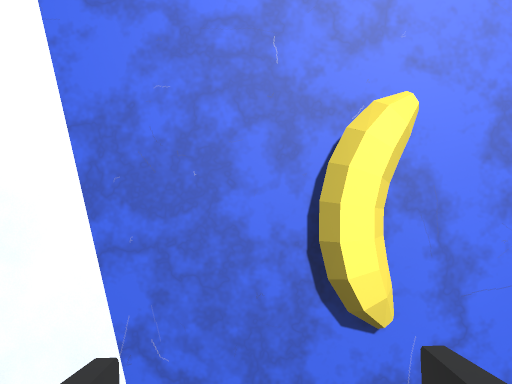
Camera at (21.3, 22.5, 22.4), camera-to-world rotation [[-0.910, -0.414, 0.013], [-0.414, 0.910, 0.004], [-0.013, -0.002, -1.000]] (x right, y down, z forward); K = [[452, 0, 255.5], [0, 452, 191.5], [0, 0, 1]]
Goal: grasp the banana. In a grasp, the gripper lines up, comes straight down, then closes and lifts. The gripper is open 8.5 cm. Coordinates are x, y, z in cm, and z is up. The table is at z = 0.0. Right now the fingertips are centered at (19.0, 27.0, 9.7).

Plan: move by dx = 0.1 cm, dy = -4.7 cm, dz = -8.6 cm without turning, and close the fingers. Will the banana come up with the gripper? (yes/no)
yes
